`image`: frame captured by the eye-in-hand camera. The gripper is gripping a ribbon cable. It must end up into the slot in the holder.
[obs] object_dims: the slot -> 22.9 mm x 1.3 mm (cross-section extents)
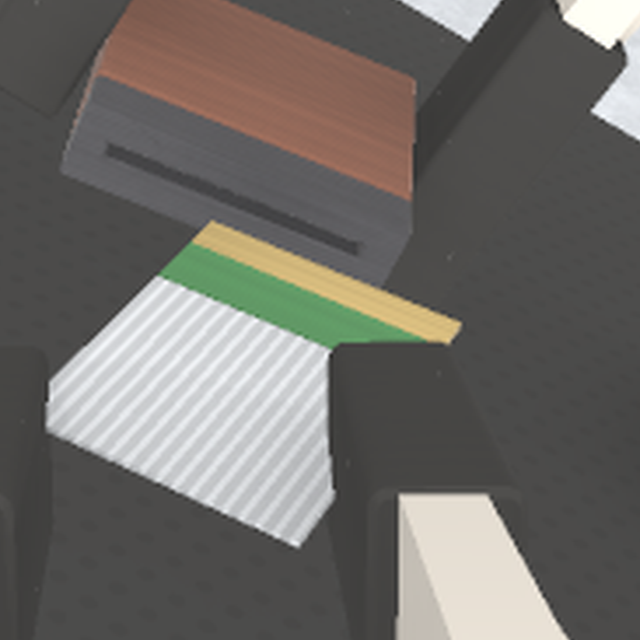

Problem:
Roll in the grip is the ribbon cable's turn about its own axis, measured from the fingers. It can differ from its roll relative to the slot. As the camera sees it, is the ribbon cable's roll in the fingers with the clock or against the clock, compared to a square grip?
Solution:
with the clock
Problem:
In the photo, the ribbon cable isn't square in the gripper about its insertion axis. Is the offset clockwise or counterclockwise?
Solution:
Clockwise
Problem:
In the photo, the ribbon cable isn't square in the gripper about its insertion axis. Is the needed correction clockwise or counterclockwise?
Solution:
Counterclockwise
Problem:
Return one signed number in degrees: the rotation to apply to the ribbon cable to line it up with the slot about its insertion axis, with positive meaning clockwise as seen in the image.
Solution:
12
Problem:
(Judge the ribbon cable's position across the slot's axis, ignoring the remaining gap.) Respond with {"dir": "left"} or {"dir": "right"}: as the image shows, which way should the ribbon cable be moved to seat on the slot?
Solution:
{"dir": "left"}
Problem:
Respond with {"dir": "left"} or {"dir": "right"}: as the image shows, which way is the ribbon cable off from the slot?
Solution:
{"dir": "right"}
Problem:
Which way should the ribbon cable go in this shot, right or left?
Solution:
It should go left.
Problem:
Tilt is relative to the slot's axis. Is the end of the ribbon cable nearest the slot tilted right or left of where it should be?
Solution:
right
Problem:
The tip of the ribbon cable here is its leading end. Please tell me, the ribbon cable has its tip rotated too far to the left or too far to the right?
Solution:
Too far to the right.
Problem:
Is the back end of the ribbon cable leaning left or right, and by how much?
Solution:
Left, 20°
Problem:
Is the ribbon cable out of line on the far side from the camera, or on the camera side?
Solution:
On the far side from the camera, 2.7 mm.
